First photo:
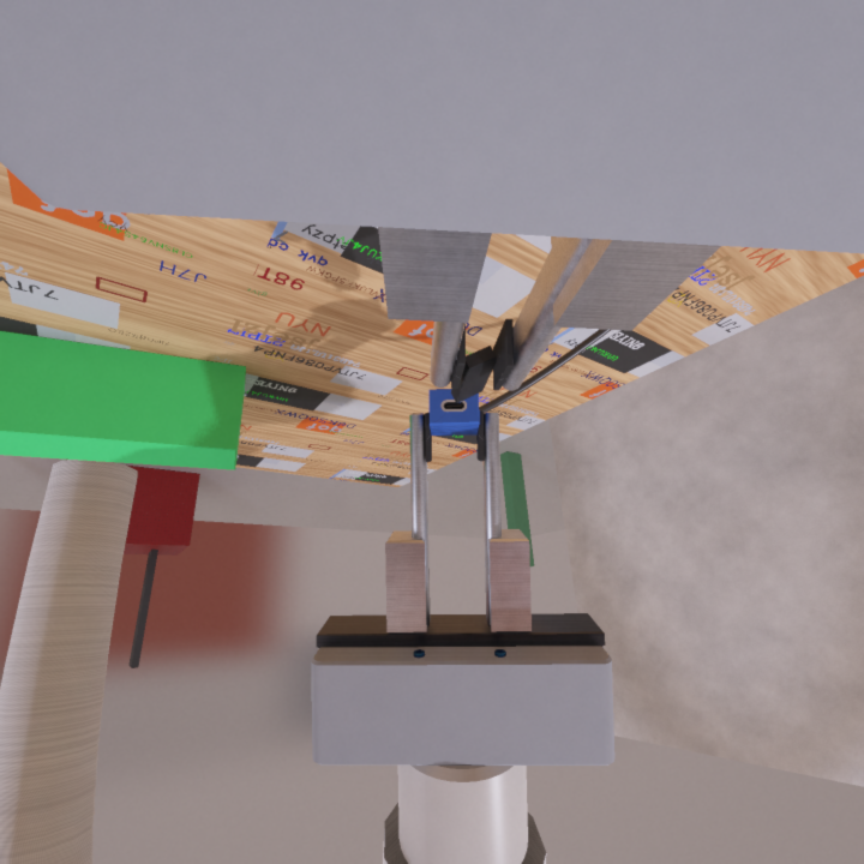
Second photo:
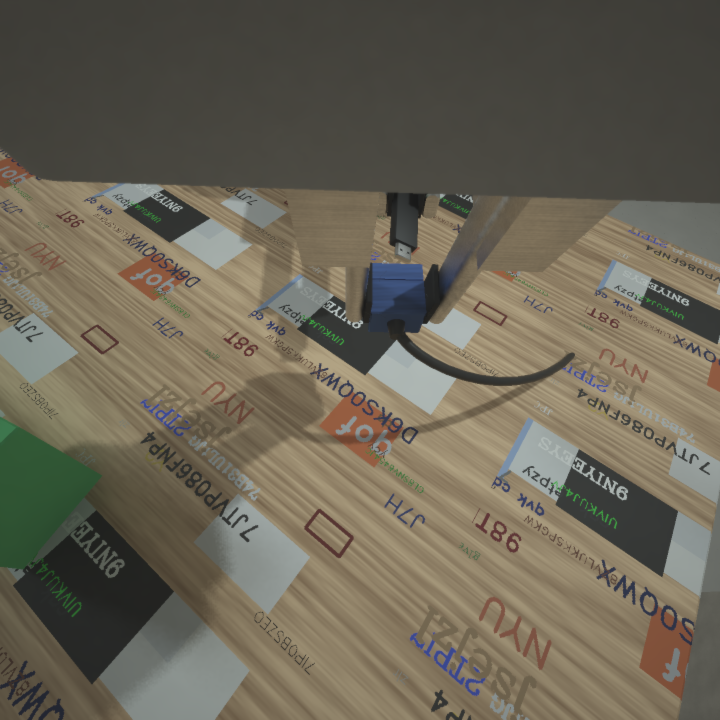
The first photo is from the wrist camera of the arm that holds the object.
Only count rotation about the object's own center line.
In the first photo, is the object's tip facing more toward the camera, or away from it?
away
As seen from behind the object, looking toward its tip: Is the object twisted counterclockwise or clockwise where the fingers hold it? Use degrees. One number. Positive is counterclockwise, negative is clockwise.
28
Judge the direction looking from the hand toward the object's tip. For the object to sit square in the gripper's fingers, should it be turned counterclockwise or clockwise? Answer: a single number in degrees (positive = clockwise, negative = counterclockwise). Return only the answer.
28
